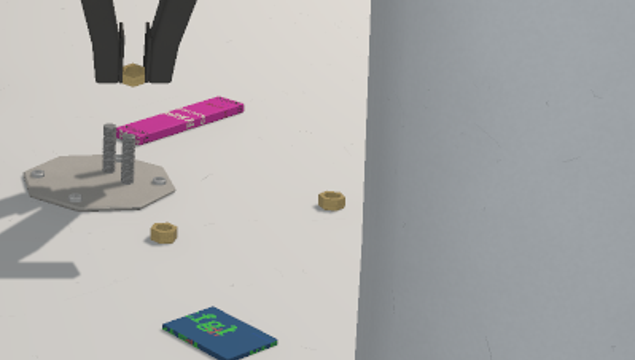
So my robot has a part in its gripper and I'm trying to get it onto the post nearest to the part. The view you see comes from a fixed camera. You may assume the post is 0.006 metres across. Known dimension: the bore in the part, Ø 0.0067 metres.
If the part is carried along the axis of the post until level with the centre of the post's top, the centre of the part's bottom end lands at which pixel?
(131, 133)
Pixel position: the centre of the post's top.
(128, 135)
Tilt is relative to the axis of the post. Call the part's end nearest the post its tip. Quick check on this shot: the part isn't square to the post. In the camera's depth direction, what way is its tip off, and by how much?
Away from the camera, 18°
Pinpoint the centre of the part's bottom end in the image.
(132, 80)
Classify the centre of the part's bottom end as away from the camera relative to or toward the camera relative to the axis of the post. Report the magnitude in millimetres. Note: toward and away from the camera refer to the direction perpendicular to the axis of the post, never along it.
Away, 2.7 mm
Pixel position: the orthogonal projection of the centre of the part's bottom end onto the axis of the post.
(130, 82)
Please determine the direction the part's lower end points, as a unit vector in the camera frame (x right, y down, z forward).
[0.03, 0.78, 0.62]
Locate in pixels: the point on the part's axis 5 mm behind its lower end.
(133, 70)
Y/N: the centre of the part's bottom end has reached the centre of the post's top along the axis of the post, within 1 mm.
No
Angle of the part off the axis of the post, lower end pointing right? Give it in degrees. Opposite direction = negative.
-2
